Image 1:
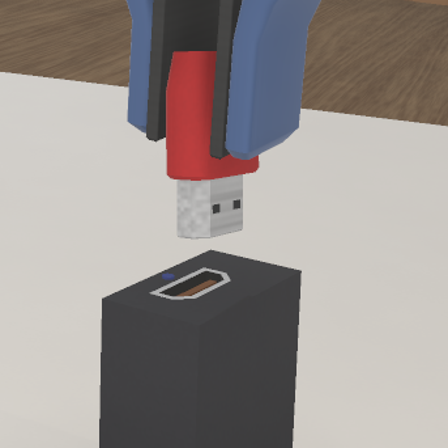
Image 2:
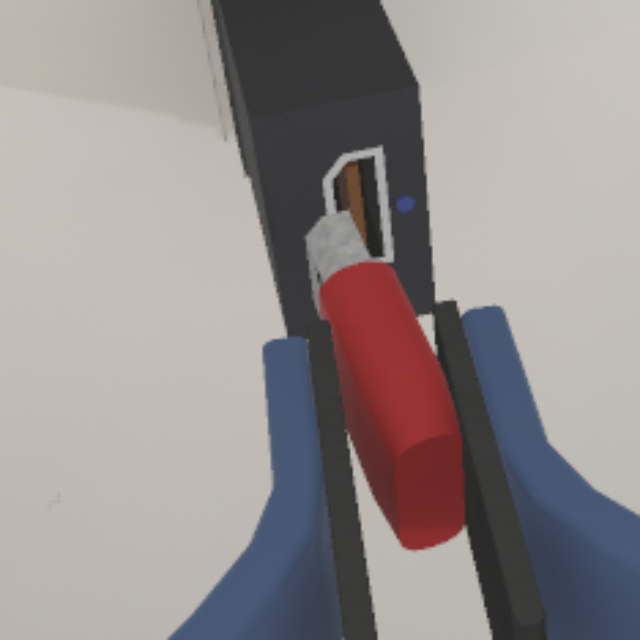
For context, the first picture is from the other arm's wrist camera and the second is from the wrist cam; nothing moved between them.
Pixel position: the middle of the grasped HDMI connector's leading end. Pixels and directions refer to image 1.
(214, 233)

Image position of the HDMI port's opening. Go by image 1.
(195, 284)

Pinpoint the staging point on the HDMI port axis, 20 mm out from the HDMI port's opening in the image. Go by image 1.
(199, 162)

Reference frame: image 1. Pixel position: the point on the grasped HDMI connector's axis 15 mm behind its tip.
(213, 135)

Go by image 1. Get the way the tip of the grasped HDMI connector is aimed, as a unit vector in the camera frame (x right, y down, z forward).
[0.01, 1.00, 0.03]

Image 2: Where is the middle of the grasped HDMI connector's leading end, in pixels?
(330, 263)

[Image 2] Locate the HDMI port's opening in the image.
(358, 212)

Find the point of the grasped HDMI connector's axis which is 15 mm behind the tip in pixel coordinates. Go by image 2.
(381, 378)

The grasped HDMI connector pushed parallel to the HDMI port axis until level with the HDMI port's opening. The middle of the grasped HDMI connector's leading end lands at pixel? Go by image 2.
(312, 200)

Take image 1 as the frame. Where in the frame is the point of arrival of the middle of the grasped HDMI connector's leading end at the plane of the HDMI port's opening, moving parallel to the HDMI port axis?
(211, 296)

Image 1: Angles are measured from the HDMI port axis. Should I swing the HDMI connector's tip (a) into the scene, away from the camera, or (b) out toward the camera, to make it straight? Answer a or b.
a

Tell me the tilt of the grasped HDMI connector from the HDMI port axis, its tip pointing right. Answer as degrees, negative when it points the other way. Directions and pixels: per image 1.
2

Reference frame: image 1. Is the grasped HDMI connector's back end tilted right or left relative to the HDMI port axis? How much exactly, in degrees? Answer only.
2° left

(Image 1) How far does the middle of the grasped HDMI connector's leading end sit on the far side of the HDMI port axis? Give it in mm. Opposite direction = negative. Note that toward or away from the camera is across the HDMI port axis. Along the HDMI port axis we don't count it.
-5

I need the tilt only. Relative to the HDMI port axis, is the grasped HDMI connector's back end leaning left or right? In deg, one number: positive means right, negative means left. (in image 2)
5

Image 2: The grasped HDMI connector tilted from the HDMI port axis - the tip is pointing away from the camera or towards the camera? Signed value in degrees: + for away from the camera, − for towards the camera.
-7
